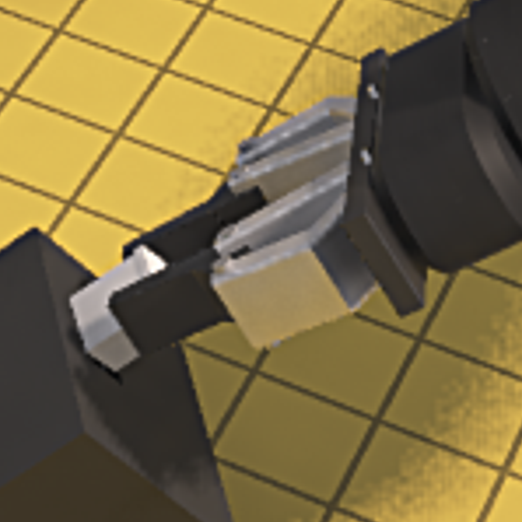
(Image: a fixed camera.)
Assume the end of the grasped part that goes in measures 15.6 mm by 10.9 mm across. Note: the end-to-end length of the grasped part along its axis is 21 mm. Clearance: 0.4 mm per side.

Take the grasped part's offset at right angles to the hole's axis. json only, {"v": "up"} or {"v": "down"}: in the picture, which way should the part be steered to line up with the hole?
{"v": "down"}

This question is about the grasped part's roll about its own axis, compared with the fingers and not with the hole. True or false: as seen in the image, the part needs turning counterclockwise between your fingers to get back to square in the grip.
False

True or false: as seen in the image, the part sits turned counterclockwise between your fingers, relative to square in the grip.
True

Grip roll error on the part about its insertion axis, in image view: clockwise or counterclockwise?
counterclockwise
